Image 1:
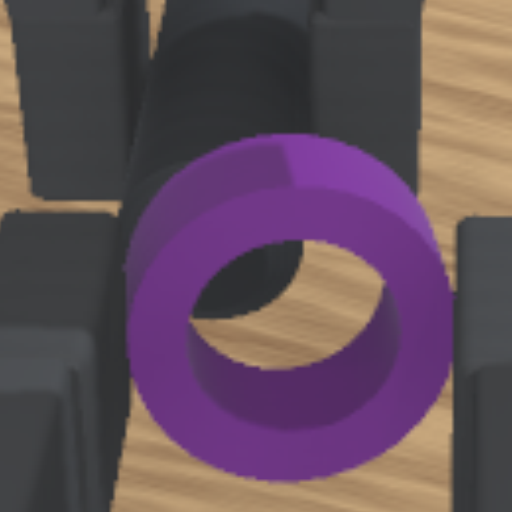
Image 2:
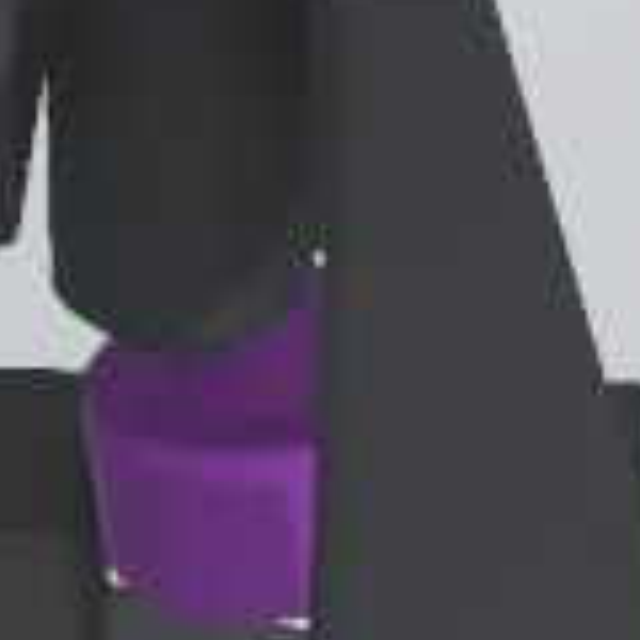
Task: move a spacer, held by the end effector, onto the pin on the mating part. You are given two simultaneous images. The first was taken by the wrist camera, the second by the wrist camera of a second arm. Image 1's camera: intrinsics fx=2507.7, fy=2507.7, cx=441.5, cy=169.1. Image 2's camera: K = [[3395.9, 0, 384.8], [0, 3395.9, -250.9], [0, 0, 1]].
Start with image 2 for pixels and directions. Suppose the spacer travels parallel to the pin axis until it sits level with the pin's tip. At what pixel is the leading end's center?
[288, 314]

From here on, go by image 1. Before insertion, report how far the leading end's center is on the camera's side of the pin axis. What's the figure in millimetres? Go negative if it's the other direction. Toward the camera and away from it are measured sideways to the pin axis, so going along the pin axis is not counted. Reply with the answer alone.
0.7

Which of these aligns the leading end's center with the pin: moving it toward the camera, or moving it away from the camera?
Away

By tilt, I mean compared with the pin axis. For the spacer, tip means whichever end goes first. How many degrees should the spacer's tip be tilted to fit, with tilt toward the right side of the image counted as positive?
7°

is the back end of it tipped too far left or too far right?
right

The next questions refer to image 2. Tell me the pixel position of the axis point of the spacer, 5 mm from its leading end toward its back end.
[304, 458]

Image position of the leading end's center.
[288, 351]

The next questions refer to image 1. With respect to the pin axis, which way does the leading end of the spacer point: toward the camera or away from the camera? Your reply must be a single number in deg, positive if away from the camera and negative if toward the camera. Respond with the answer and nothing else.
9

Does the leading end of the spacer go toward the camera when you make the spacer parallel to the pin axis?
Yes

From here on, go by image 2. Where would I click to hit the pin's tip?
[182, 311]

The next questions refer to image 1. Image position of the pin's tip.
[206, 260]

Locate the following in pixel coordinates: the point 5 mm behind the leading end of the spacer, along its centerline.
[290, 316]

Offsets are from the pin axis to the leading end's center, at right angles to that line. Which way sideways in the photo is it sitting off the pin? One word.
right

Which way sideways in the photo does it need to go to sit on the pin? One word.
left

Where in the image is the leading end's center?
[282, 277]

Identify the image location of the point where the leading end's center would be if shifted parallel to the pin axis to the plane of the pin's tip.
[284, 260]

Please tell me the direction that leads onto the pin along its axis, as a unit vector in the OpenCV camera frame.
[0.01, -0.51, 0.86]

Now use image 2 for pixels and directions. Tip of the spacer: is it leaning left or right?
Left.

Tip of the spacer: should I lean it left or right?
Right.
